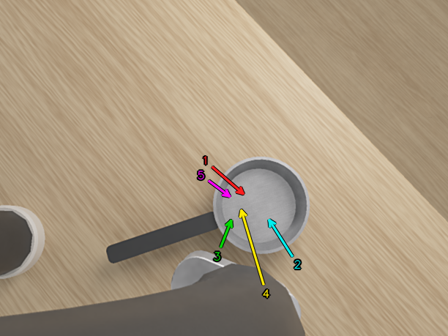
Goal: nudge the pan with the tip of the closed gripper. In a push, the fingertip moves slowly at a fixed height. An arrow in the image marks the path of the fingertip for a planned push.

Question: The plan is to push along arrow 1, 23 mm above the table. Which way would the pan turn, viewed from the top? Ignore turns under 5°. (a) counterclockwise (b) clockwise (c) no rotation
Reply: b
